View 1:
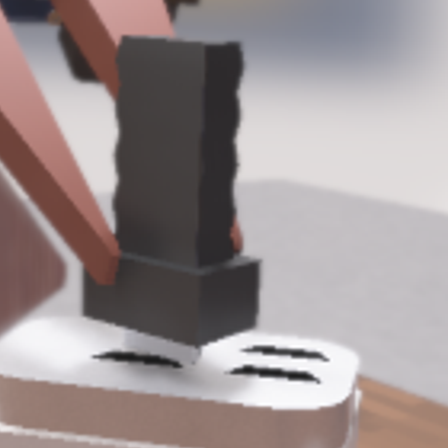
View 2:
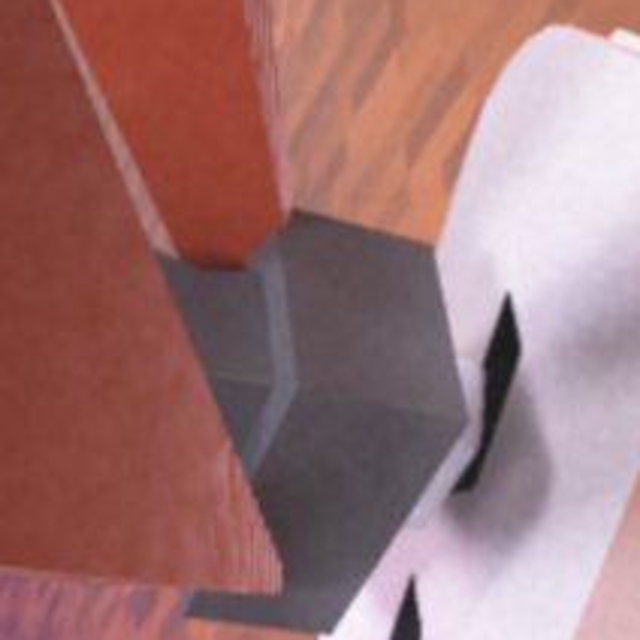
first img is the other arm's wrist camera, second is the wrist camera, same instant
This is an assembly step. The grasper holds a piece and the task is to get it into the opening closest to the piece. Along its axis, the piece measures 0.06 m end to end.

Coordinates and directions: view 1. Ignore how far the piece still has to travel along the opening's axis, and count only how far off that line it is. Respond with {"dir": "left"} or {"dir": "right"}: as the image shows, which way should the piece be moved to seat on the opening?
{"dir": "left"}

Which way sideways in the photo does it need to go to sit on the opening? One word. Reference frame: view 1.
left

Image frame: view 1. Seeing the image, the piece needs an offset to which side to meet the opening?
The left

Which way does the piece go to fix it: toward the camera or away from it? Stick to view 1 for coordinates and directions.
Away from the camera, 1.3 mm.
